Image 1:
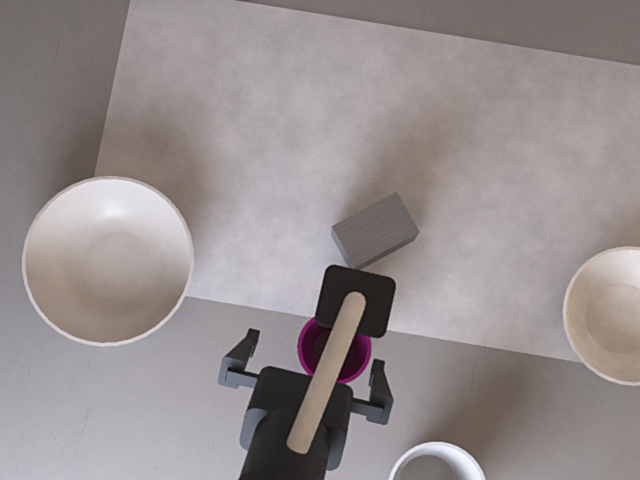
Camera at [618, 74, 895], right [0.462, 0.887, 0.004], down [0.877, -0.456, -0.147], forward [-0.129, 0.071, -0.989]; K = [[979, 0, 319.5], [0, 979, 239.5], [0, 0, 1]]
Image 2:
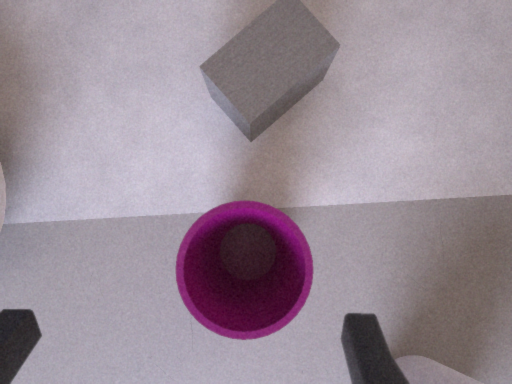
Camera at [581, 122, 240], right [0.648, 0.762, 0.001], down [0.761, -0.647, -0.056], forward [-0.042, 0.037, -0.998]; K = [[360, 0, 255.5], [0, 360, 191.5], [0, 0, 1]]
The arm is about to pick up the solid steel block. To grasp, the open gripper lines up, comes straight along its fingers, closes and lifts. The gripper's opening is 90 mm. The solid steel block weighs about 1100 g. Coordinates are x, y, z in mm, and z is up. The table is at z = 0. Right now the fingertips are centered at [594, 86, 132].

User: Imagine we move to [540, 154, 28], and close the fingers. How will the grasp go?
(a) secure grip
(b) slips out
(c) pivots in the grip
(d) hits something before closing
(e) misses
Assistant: b
